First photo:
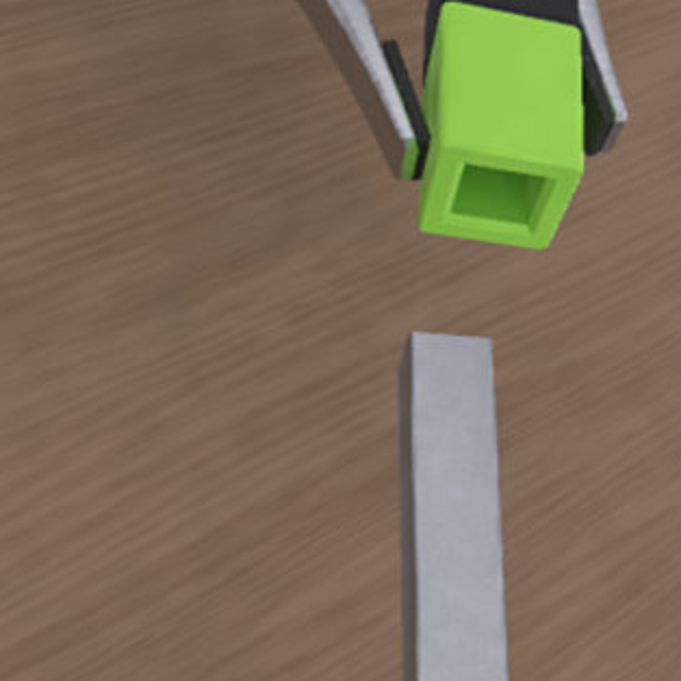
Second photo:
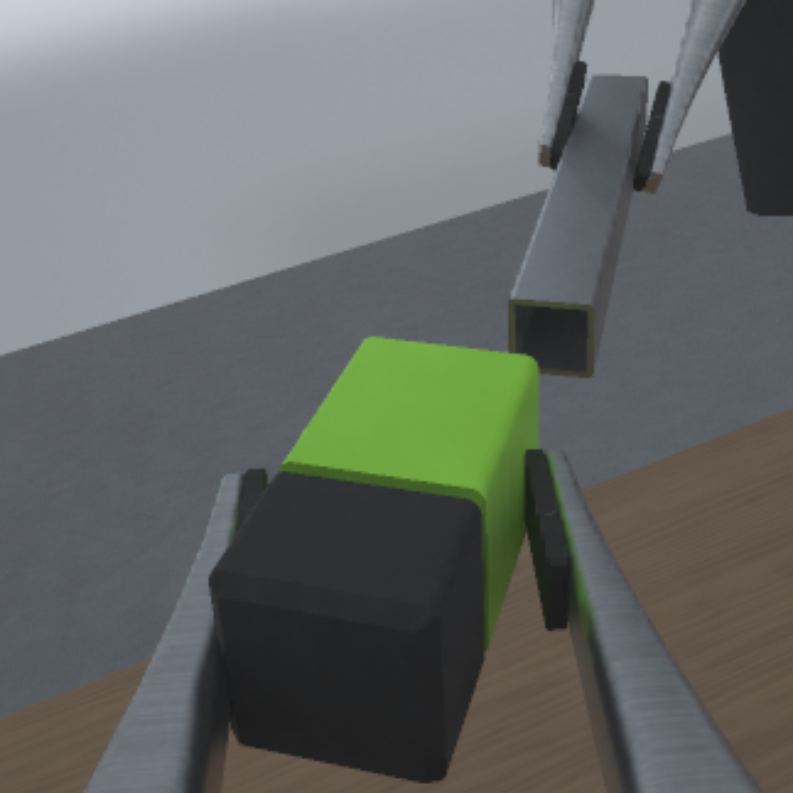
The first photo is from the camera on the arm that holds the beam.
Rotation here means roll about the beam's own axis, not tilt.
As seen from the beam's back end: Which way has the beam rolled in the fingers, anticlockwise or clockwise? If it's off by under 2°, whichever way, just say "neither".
Clockwise

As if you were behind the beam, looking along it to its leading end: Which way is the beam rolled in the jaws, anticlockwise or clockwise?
Clockwise
